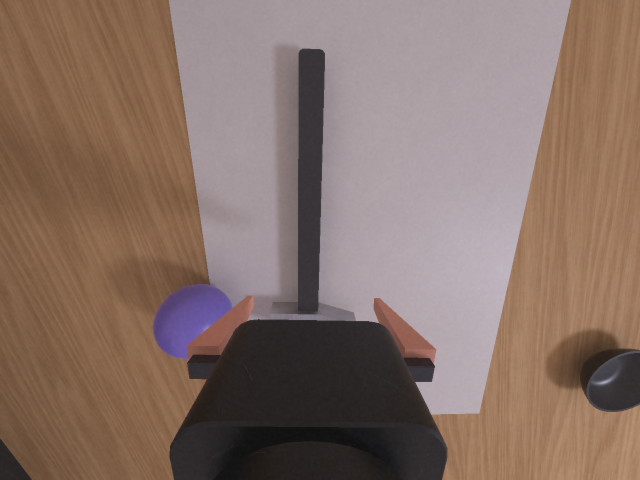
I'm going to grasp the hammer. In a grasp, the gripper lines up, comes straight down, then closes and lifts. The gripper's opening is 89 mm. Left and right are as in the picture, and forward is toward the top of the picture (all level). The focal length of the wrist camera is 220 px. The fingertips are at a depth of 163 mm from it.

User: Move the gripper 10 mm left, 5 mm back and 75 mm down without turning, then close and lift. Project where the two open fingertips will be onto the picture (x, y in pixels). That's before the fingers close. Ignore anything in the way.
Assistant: [264, 269] and [347, 271]

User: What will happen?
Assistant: The fingers miss it, and close on air.
